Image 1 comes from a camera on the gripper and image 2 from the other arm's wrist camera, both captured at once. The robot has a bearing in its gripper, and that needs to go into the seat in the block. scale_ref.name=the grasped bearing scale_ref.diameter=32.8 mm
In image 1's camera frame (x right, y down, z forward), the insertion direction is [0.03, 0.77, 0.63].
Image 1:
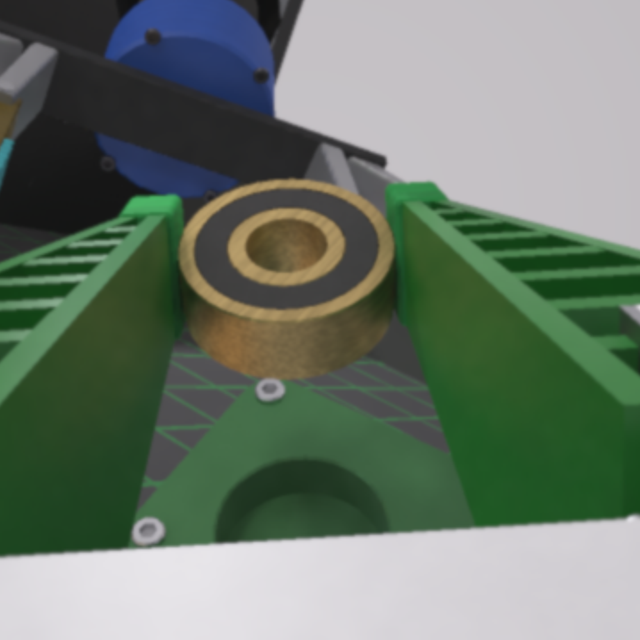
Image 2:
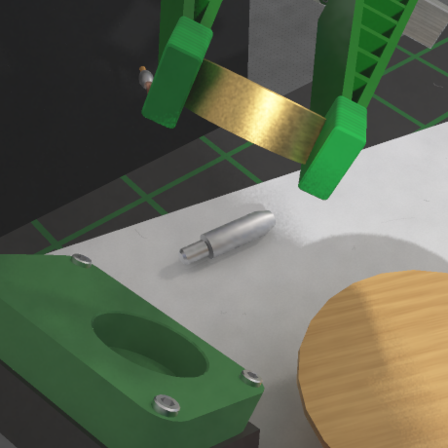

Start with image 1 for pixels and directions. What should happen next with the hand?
It's lined up and straight, so guide it straight in.

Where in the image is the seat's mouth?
[301, 527]

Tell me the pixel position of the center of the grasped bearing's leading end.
[289, 301]

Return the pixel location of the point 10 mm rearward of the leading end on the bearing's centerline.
[286, 253]

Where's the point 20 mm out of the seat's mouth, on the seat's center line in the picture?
[298, 462]

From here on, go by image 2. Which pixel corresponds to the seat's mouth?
[151, 342]

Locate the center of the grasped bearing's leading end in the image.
[245, 134]

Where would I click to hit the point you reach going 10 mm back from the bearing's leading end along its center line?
[262, 95]

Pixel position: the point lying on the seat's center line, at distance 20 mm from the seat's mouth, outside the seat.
[180, 277]

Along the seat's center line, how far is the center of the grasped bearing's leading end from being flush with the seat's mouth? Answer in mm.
60 mm

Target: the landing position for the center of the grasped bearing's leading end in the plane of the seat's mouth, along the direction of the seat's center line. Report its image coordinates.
[151, 342]

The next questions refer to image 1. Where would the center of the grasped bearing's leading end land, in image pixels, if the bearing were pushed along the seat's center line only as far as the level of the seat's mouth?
[301, 527]
